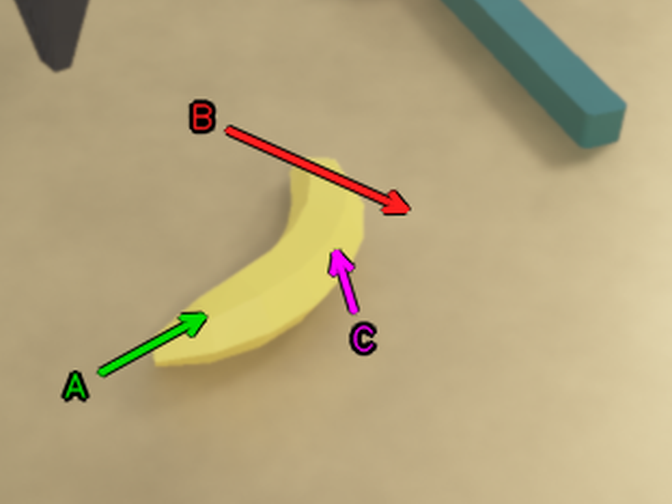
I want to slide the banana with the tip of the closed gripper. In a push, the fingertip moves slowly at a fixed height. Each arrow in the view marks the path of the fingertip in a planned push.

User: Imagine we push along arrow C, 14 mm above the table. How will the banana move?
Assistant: It slides, and turns counterclockwise by about 15° (seen from above).
